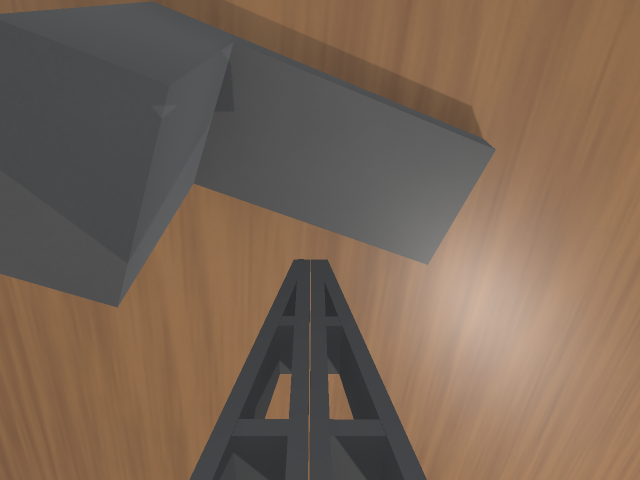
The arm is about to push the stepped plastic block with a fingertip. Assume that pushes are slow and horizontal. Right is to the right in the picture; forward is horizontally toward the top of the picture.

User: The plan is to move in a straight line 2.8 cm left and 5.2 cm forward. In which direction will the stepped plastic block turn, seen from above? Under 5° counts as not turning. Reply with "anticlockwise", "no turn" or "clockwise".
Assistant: anticlockwise

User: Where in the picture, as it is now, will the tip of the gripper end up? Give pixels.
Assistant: (147, 33)

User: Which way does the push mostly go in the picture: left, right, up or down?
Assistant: up

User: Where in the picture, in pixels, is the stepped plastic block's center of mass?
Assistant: (220, 139)

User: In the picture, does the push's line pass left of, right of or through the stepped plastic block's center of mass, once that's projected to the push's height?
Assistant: Right of it

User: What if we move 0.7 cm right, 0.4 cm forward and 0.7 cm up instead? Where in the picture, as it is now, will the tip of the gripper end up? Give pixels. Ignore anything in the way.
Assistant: (342, 280)

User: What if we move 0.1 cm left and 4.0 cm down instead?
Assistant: (306, 208)

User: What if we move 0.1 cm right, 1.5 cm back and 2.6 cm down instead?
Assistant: (314, 272)

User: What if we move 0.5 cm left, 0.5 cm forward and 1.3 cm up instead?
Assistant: (284, 295)

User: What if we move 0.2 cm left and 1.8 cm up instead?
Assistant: (301, 331)

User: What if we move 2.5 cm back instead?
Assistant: (311, 361)
